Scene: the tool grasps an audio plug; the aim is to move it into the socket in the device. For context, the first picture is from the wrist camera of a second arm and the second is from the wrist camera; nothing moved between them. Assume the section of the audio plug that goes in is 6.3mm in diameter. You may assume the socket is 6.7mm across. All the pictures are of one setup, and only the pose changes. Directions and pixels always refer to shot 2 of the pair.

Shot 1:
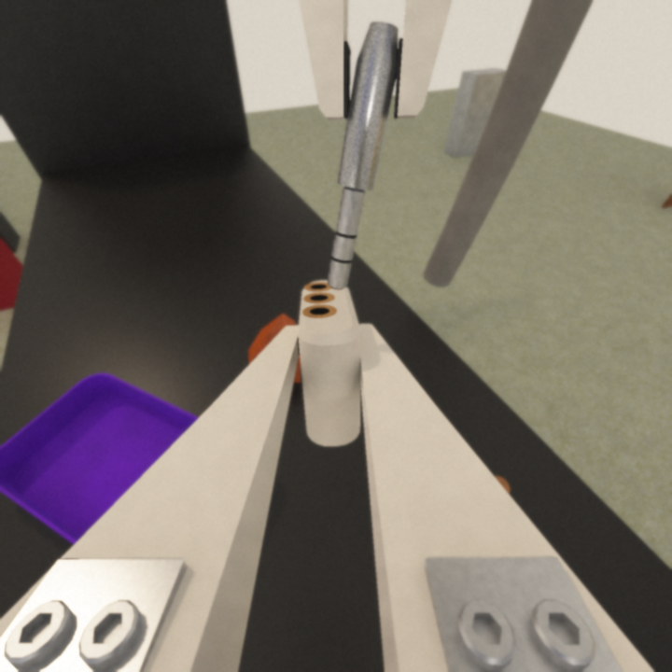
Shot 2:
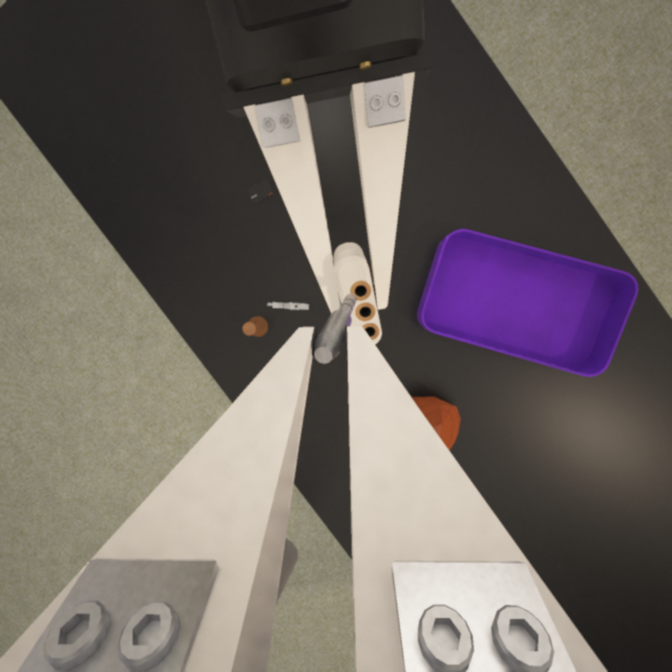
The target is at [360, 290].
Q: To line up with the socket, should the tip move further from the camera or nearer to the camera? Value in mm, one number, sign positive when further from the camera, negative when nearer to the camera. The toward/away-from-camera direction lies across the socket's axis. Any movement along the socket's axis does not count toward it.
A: -0.6
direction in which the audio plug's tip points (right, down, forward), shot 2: [0.20, -0.42, 0.89]

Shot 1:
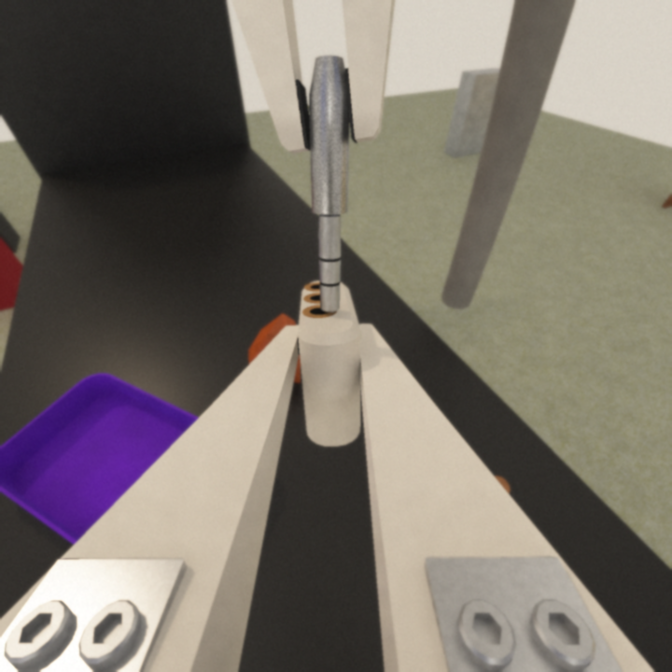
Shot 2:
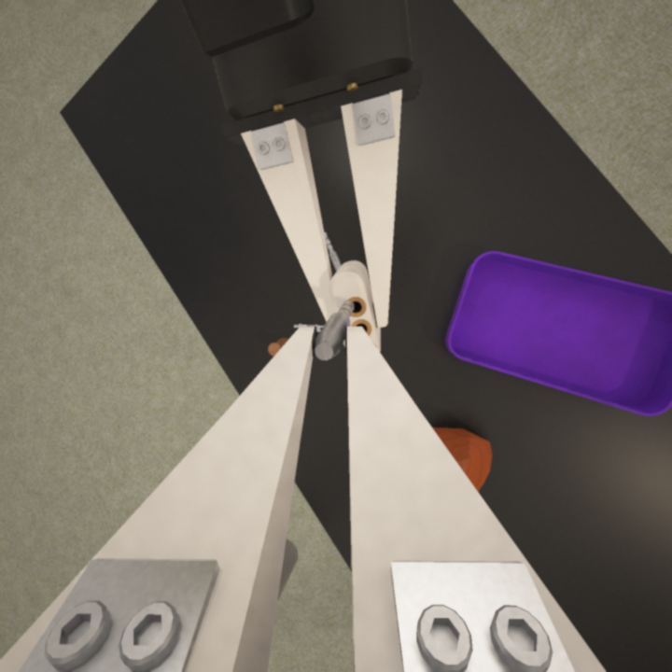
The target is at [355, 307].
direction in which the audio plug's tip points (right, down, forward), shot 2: [0.17, -0.34, 0.92]

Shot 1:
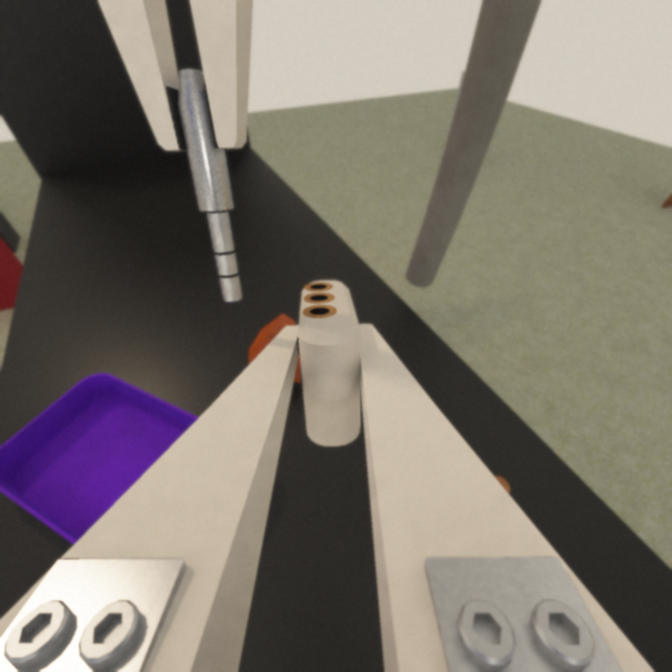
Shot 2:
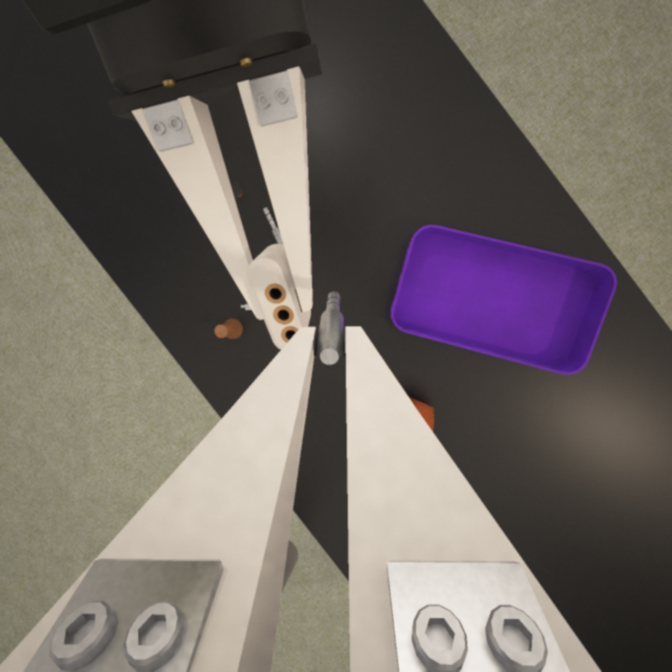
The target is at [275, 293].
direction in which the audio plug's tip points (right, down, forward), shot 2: [0.02, -0.44, 0.90]

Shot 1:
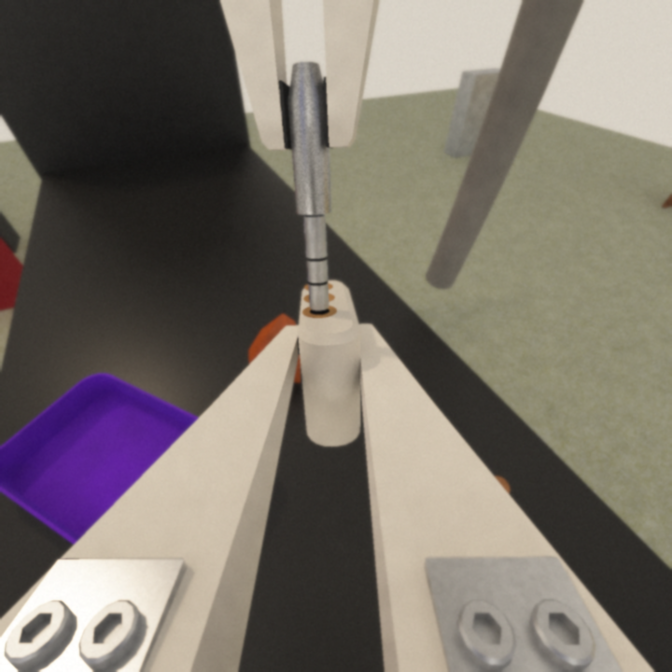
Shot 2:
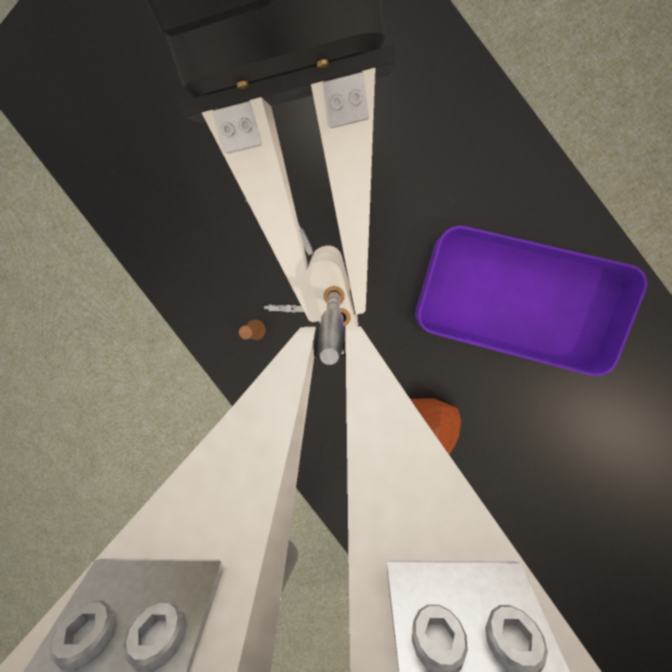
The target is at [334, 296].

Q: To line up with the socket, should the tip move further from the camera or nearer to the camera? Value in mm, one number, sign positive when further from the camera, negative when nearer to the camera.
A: 0.0
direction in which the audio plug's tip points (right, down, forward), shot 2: [0.02, -0.44, 0.90]

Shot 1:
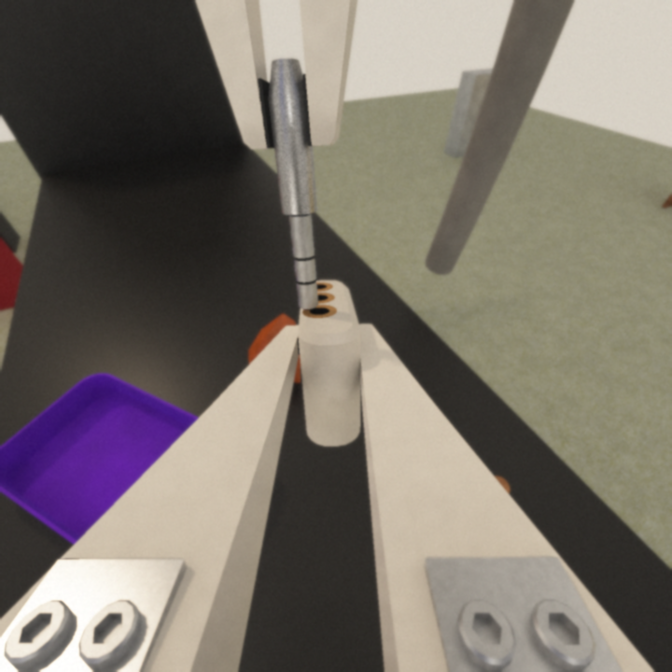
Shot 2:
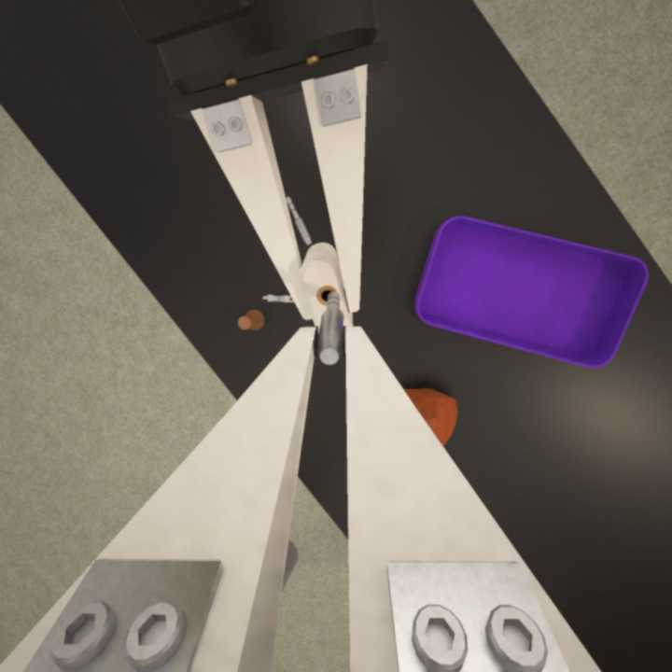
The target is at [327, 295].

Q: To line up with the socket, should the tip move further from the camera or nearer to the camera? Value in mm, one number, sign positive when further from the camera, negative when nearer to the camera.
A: +0.4
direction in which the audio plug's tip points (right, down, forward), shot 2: [0.02, -0.44, 0.90]

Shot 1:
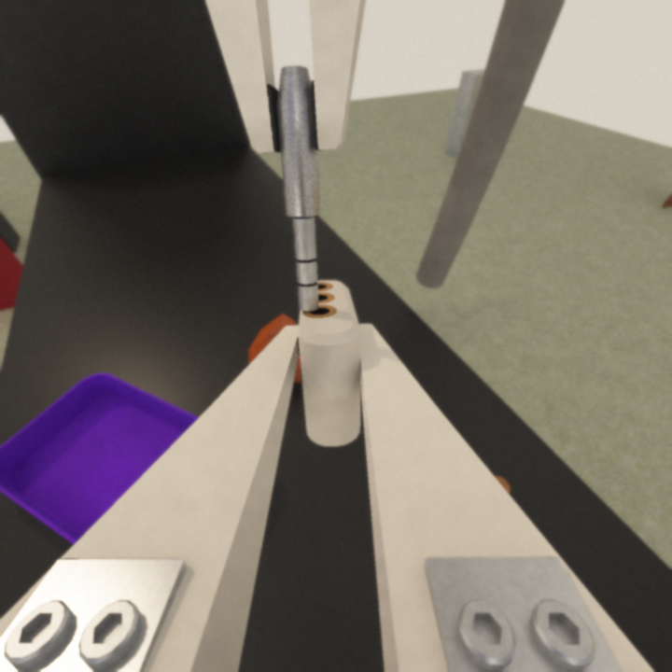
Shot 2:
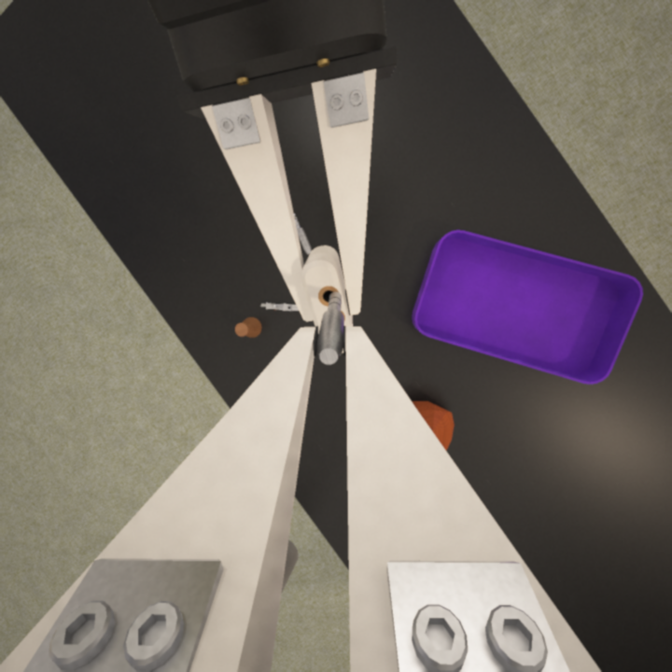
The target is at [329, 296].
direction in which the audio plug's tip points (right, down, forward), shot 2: [0.04, -0.44, 0.90]
